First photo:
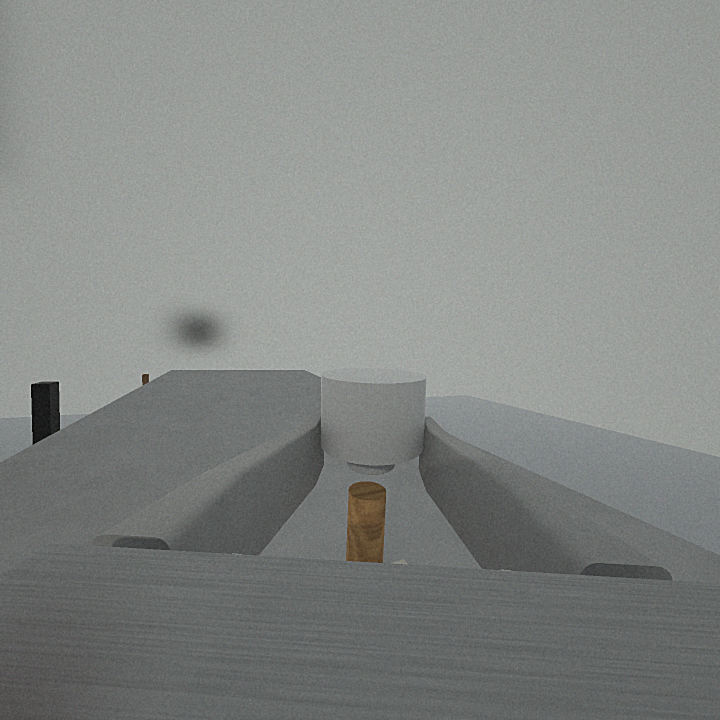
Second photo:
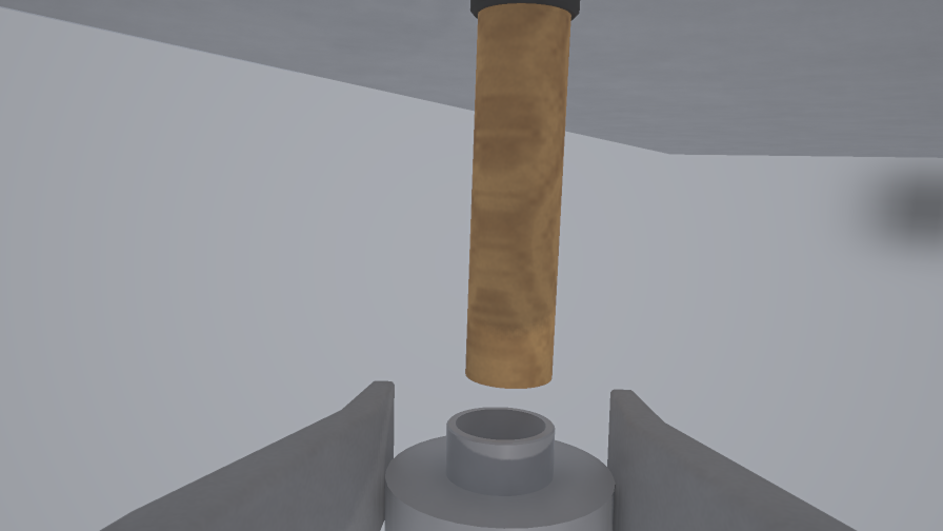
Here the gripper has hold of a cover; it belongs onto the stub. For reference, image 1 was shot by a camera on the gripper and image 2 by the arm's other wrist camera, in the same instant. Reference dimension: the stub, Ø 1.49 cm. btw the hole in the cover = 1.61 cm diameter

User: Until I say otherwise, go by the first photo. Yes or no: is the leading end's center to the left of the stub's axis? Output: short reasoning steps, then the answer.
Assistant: Leading end at [371, 463], stub at [367, 490]
Gap along the axis ≈ 9.8 mm
Pushed straight on, it lands at [370, 487]
Its miss has a component of 2.5 px right
Scale that way ≈ 2.49 px/mm
Offset = 2.5 / 2.49 = 1.0 mm
So: No
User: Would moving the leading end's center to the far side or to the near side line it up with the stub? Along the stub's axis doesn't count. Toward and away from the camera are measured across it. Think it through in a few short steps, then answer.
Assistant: The first photo: leading end at [371, 463], stub at [367, 490]
The second photo: leading end at [500, 423], stub at [508, 375]
Let g be the gap along the axis, d the offset away from the first photo's camera, and s the offset to the right in the first photo
s ≈ 1.0 mm
In the first photo it looks 9.9 mm out along the axis: 0.89 g + 0.46 d = 9.9
In the second photo it looks 8.6 mm out along the axis: 0.96 g - 0.29 d + 0.01 s = 8.6
Solving: g = 9.8 mm, d = 2.7 mm
So: Near side
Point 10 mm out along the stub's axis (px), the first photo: [368, 465]
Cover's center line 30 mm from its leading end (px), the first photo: [372, 390]
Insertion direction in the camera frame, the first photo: [-0.04, 1.00, 0.06]
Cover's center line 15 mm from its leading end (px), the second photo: [498, 504]
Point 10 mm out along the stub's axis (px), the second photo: [506, 430]
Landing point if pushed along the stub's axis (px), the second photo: [502, 370]
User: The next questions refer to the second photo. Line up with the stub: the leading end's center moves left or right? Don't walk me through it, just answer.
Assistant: Right
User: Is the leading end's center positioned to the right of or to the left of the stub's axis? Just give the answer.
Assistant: Left
